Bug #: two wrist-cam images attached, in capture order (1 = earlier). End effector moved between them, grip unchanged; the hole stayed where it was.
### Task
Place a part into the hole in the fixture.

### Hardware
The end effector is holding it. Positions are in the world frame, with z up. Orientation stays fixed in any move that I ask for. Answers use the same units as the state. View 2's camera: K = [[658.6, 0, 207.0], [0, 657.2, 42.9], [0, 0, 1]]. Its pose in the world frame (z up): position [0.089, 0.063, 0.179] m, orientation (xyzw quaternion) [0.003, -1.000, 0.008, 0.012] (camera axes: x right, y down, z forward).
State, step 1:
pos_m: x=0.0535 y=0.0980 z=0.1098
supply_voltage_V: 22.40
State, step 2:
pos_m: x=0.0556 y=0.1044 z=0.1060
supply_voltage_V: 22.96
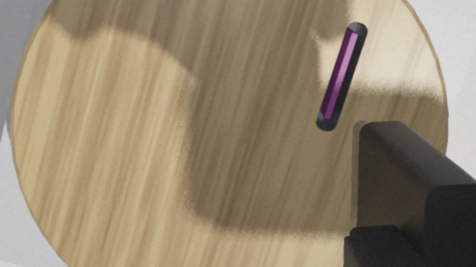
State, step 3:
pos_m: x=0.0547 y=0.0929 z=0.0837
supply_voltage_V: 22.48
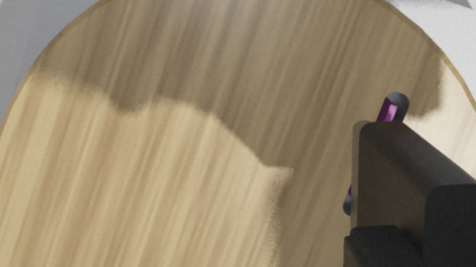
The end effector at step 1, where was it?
x=0.0535 y=0.0980 z=0.1098

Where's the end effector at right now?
x=0.0547 y=0.0929 z=0.0837

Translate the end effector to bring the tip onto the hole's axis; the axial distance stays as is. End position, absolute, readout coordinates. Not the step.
x=0.0522 y=0.0877 z=0.0846
